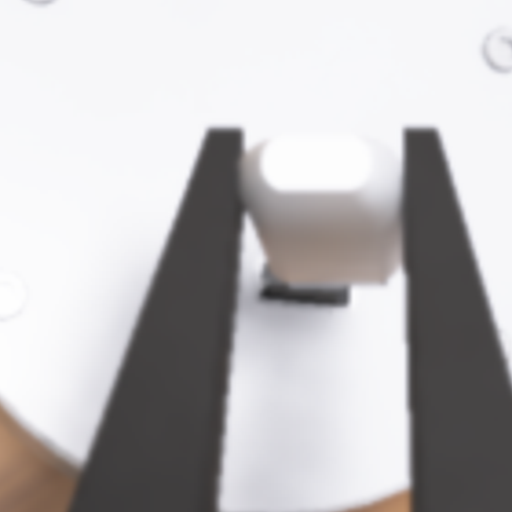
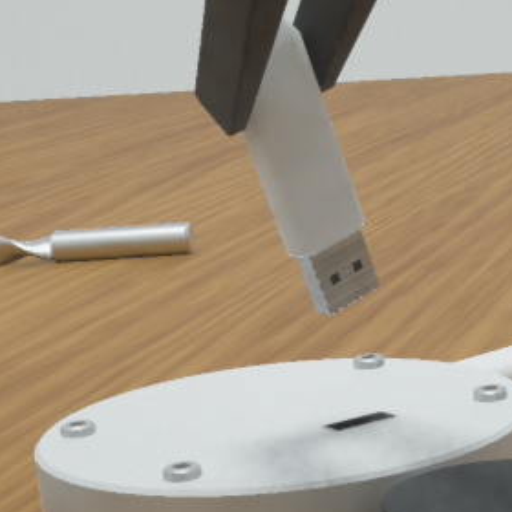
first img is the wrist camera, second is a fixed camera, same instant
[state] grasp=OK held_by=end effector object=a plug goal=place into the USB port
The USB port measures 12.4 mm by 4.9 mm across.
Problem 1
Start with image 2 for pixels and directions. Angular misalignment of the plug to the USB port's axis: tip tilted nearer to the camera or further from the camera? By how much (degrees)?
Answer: Further, 9°

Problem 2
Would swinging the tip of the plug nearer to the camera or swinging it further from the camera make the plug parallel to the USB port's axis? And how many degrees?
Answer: Nearer, 9°

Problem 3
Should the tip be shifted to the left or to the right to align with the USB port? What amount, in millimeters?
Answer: Left, 0.1 mm

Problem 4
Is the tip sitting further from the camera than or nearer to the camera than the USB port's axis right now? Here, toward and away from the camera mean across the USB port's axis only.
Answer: Nearer

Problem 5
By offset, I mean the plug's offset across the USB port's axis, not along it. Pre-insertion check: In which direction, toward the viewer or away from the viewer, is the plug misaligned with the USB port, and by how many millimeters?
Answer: Toward the viewer, 2.3 mm

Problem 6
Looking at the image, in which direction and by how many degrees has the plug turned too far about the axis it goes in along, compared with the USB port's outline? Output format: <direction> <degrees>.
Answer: counterclockwise 4

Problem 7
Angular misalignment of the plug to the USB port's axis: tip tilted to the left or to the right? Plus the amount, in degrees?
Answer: Right, 14°

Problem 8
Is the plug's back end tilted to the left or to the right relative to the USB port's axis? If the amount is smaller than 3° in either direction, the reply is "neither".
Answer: Left
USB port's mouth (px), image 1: (305, 285)
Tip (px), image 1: (339, 269)
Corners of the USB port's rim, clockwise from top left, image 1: (261, 261), (352, 272), (349, 308), (258, 298)
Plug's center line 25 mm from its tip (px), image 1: (330, 227)
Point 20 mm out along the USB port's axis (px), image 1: (342, 259)
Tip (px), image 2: (349, 299)
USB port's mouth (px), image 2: (359, 421)
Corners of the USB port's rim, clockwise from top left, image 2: (323, 426), (380, 412), (395, 416), (338, 430)
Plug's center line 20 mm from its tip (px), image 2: (312, 198)
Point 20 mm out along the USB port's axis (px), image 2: (349, 314)
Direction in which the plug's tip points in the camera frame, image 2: [0.29, 0.88, 0.37]
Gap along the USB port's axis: 23.2 mm
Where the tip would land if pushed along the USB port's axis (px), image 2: (360, 424)
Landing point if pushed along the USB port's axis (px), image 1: (296, 299)
